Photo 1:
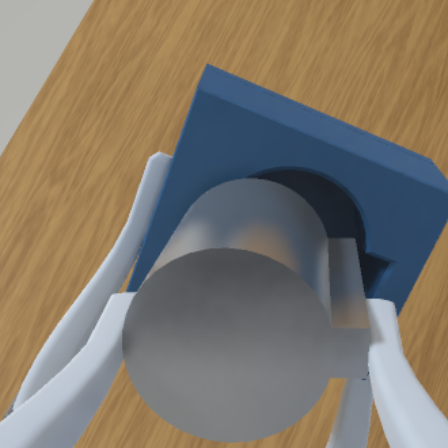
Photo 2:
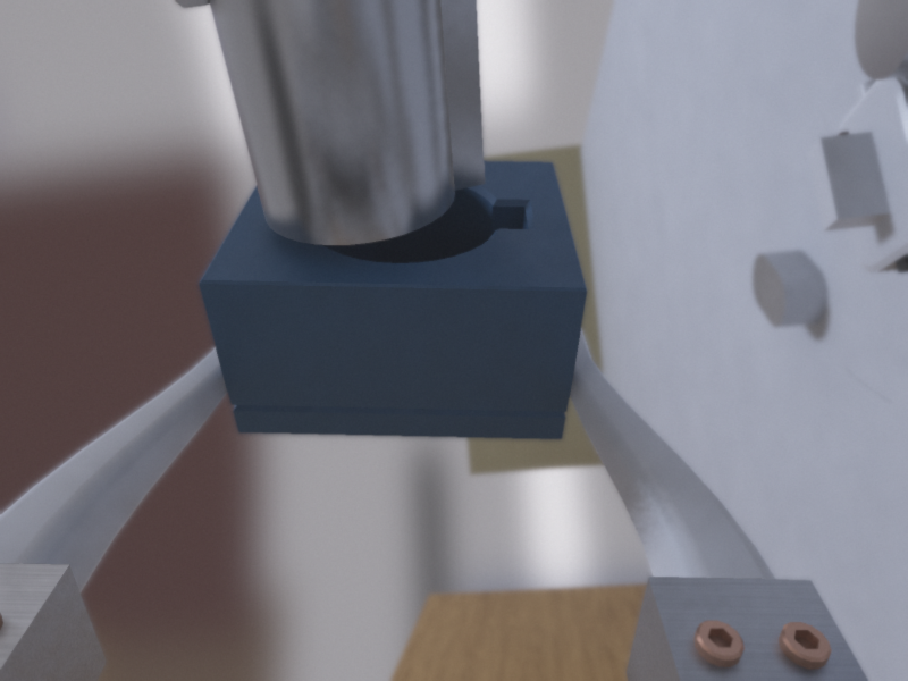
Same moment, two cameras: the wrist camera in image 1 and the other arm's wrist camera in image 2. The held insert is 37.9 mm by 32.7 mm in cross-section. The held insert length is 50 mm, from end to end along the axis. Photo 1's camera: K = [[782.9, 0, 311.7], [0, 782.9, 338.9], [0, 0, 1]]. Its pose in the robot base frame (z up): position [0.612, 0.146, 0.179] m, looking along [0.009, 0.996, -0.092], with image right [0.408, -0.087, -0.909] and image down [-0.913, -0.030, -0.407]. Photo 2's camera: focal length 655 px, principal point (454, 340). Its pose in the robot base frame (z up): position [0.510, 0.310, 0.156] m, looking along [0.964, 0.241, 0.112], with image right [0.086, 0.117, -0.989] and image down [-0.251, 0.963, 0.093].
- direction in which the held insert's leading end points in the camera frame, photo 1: [0.00, -0.39, 0.92]
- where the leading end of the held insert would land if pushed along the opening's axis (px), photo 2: (362, 219)
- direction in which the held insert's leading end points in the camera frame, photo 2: [0.07, 0.81, 0.59]
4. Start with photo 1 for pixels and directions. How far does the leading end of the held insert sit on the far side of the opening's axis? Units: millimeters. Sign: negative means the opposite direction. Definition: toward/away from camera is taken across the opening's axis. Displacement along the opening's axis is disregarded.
0
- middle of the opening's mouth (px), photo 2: (404, 211)
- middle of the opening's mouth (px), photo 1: (289, 248)
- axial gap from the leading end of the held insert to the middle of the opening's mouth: 4 mm
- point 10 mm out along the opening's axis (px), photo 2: (402, 158)
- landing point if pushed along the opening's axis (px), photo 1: (252, 249)
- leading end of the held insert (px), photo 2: (360, 200)
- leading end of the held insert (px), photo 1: (252, 255)
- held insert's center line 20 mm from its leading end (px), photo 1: (244, 286)
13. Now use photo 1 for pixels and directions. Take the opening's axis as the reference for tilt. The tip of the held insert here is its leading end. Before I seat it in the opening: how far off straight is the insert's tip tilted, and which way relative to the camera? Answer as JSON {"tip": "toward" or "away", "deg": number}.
{"tip": "away", "deg": 4}
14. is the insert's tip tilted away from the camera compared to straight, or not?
yes
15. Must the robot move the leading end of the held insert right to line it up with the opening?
yes
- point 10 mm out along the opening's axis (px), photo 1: (291, 264)
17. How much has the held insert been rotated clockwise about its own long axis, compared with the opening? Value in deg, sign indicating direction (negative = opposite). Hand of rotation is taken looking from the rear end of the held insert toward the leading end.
-22
